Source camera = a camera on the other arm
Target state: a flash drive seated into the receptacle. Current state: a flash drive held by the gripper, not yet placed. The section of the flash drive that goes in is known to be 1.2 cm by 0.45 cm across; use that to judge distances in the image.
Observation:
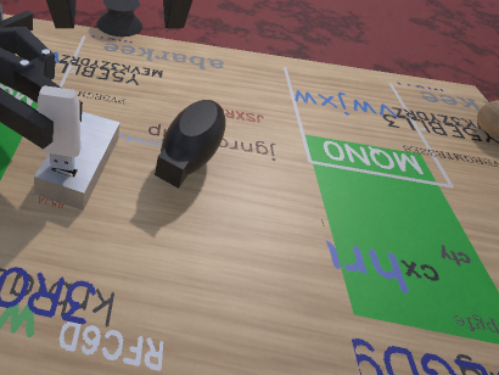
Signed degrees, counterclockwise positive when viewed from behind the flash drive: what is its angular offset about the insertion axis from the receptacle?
+9

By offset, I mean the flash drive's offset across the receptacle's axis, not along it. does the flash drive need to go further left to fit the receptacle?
no

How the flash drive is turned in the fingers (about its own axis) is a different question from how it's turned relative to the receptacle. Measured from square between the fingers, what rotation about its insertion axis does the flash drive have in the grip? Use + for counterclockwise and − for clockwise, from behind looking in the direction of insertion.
29°

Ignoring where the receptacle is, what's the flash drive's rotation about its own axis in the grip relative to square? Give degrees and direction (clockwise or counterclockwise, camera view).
29° counterclockwise

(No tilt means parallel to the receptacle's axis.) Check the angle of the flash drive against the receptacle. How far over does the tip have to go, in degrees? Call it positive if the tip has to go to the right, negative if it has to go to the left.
-2°
